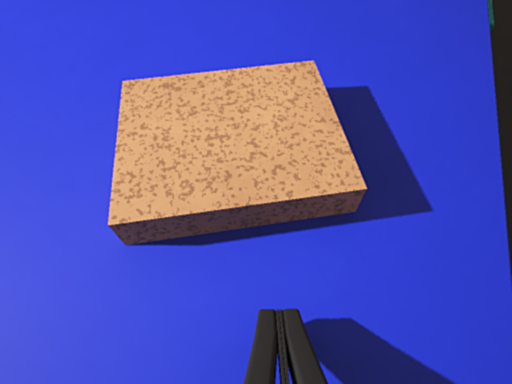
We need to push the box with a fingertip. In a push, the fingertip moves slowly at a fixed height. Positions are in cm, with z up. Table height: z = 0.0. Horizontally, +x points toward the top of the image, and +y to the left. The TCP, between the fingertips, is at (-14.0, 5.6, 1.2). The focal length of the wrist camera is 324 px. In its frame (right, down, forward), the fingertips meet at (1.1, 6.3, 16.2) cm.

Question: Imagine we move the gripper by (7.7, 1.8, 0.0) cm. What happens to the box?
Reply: It slides along with almost no turn.

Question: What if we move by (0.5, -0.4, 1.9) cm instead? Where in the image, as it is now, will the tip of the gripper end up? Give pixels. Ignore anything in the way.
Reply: (289, 298)
